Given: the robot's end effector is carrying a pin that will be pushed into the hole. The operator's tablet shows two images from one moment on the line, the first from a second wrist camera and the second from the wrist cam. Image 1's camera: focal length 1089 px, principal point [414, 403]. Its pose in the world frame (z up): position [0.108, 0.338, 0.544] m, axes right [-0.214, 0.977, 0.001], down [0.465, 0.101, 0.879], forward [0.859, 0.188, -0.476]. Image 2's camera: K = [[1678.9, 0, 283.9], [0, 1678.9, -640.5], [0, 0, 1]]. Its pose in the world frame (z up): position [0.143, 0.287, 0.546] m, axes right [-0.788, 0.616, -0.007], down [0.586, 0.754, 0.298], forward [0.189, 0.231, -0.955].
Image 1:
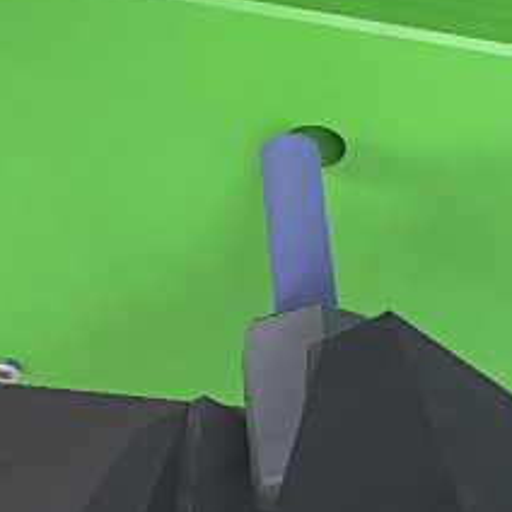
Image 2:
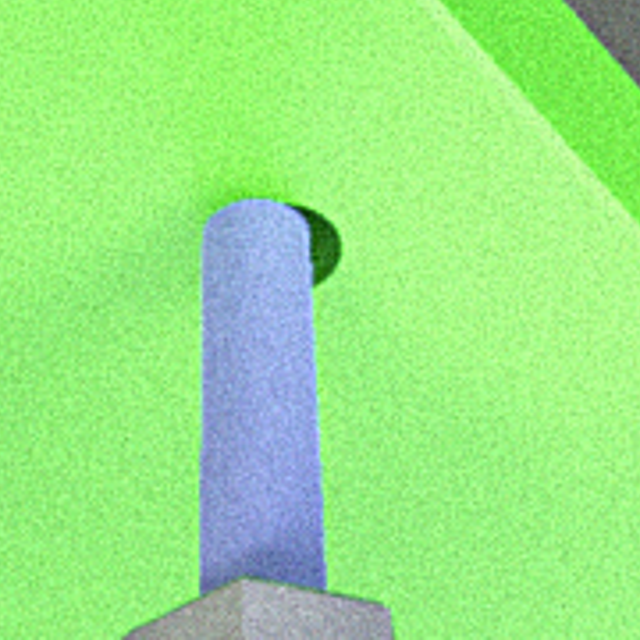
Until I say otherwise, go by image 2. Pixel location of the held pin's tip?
[255, 231]

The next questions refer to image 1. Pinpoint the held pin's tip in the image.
[288, 149]

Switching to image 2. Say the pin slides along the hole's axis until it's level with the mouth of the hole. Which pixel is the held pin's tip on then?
[255, 222]

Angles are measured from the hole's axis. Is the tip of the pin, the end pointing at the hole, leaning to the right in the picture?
No

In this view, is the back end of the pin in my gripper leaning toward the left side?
No

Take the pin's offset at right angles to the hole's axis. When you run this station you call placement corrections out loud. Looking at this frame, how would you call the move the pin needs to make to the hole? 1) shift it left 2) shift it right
2

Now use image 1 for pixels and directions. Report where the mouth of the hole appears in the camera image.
[314, 147]

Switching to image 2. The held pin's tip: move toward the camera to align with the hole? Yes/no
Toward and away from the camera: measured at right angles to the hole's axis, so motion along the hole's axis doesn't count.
no

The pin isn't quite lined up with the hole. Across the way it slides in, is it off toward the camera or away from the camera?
toward

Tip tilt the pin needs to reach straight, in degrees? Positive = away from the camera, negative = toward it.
+9°

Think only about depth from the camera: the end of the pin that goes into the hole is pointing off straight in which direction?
Toward the camera

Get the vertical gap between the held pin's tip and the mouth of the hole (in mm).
0.6

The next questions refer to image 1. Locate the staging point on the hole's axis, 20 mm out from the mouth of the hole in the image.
[304, 318]

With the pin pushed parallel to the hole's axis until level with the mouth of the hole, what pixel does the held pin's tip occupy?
[288, 145]

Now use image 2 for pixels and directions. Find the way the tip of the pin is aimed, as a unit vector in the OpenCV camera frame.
[-0.04, -0.45, 0.89]

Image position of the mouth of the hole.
[286, 248]

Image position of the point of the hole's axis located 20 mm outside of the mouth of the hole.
[284, 611]

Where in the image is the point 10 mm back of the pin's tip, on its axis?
[259, 414]

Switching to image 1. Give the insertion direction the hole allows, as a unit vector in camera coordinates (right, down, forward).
[0.00, -0.88, 0.48]
